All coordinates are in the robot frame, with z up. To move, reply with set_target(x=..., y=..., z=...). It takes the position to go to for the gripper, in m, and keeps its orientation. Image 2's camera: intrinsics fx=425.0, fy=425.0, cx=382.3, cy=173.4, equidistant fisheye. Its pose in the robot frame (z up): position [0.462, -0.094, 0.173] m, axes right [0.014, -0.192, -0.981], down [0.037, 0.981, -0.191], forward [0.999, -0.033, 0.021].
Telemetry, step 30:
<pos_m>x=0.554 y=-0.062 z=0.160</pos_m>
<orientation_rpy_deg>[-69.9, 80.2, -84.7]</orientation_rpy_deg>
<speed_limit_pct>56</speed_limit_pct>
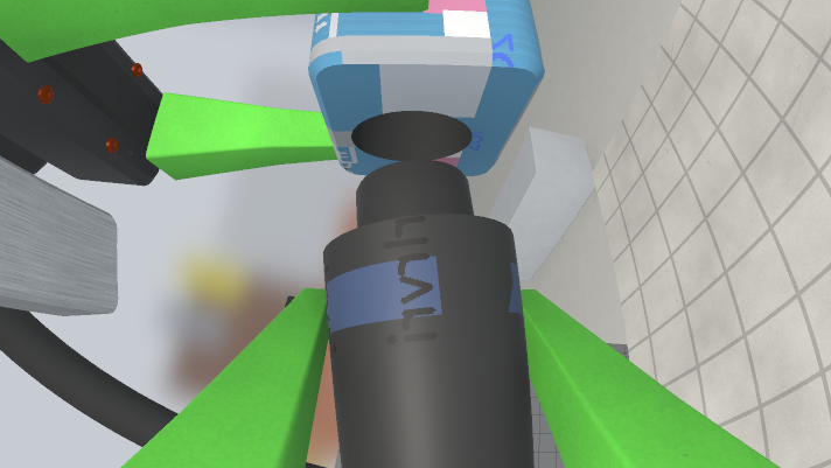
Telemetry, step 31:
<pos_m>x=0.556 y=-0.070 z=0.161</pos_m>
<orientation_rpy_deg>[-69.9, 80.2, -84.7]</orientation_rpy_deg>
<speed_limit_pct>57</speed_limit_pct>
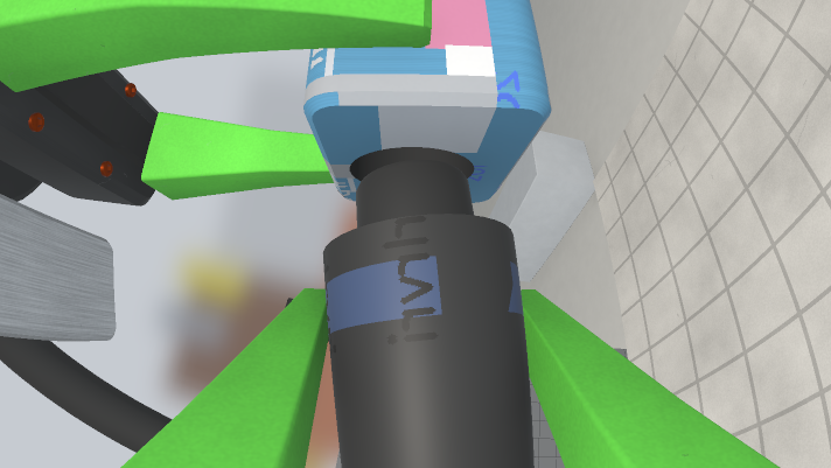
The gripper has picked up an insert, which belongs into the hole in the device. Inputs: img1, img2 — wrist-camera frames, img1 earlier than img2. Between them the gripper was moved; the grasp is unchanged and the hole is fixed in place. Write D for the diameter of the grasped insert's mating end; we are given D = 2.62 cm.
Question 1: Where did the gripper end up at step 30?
x=0.554 y=-0.062 z=0.160
